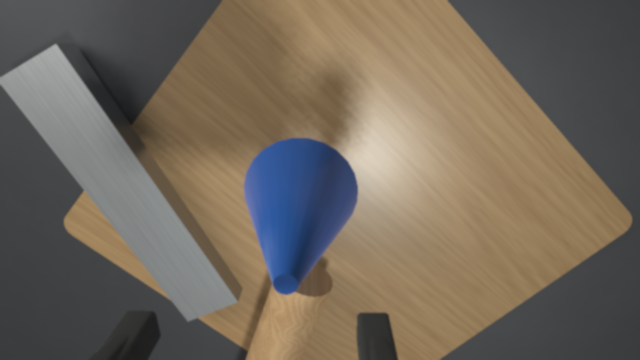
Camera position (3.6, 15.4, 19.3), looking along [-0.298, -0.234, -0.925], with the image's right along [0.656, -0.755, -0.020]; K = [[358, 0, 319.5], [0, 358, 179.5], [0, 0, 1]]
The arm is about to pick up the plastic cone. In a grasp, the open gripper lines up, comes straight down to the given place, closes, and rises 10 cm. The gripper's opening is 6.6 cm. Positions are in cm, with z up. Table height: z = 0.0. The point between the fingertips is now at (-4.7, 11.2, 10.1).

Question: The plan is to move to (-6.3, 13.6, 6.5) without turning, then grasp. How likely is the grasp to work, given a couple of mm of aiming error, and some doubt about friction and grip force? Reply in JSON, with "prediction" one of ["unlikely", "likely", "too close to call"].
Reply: {"prediction": "unlikely"}

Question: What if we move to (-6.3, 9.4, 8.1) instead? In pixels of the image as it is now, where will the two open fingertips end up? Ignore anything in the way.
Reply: (197, 332) and (358, 333)

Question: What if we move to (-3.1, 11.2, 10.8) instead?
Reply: (177, 310) and (395, 312)

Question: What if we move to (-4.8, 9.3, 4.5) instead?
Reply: (241, 259) and (375, 260)

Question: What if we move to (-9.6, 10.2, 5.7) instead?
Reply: (163, 324) and (296, 325)

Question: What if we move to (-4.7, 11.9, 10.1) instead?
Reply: (142, 313) and (342, 315)

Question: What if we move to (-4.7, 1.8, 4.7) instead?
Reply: (354, 339) and (478, 340)
